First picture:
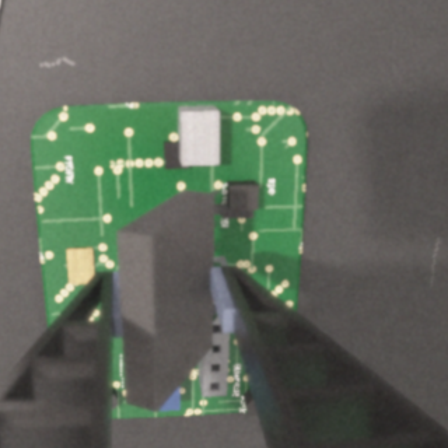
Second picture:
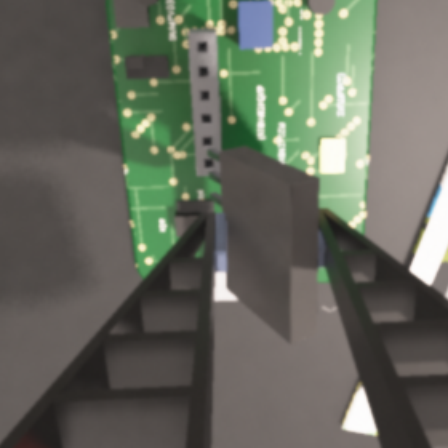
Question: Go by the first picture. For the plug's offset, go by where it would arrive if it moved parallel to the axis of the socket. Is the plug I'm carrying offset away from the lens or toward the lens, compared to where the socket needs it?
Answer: It's offset toward the lens.

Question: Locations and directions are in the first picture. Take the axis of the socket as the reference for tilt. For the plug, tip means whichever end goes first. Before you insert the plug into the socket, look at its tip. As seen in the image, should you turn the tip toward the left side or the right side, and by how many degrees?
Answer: The left side, 28.2 degrees

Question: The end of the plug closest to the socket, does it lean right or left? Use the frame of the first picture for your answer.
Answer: It leans right.

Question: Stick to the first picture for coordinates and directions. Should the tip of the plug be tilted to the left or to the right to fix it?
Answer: The tip should be tilted to the left.
